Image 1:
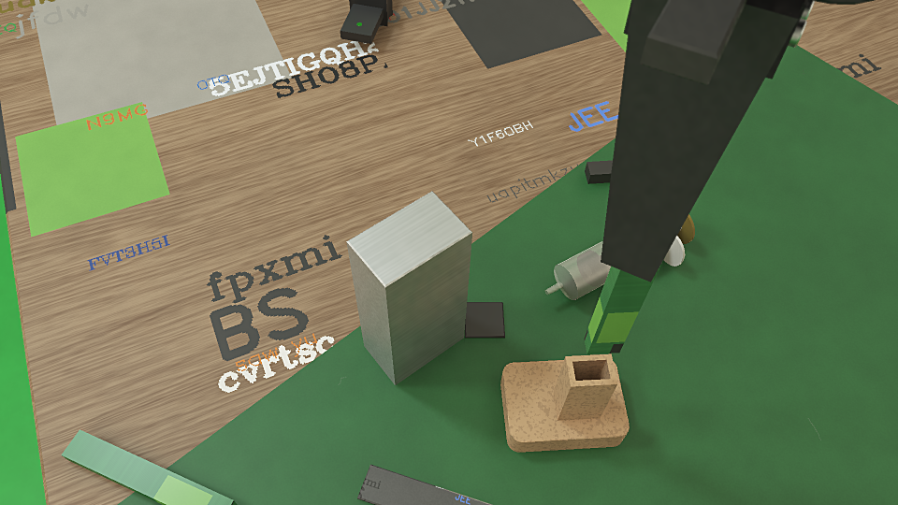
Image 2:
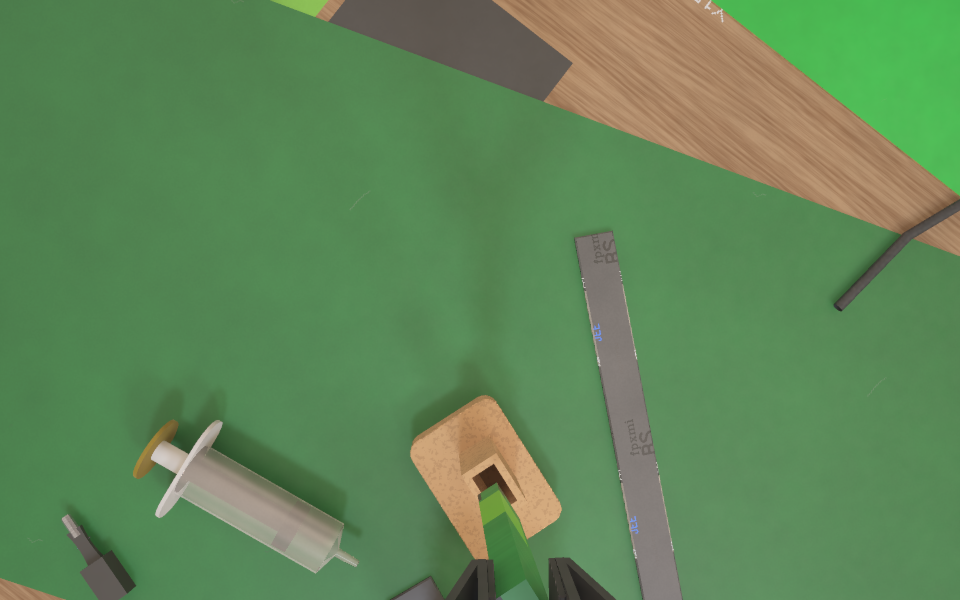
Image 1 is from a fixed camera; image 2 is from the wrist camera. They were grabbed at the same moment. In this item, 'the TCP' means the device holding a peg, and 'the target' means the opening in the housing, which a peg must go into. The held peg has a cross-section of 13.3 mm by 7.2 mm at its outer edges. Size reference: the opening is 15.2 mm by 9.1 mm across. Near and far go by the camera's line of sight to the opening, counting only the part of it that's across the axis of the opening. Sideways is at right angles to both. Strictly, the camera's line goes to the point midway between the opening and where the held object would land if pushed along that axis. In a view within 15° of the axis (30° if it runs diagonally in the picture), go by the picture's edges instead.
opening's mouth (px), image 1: (591, 370)
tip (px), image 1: (601, 345)
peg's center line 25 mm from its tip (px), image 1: (614, 315)
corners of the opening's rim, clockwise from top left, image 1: (572, 361), (606, 359), (610, 378), (575, 380)
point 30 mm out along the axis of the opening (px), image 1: (605, 338)
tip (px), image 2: (498, 506)
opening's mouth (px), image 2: (494, 489)
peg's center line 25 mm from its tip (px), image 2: (504, 529)
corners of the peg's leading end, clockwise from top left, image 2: (477, 495), (496, 482), (519, 518), (500, 530)
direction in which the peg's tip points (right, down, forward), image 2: [-0.05, 0.02, 1.00]
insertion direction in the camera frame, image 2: [-0.05, 0.02, 1.00]
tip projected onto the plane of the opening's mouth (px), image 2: (493, 489)
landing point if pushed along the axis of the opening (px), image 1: (591, 369)

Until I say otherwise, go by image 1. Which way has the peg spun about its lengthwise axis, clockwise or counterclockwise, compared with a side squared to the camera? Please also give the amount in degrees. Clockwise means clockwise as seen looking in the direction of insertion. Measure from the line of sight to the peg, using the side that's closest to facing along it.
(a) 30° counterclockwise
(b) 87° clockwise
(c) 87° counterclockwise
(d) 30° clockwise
a

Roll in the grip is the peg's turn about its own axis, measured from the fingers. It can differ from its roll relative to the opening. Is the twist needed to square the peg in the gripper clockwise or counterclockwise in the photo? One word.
clockwise

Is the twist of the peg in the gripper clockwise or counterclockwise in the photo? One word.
counterclockwise
